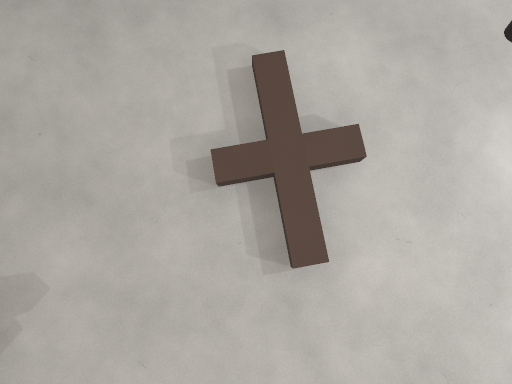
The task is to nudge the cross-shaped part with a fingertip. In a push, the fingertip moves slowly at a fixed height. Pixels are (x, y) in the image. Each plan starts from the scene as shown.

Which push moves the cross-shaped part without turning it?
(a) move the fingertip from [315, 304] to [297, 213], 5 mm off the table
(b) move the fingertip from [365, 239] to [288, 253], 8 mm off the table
(a)
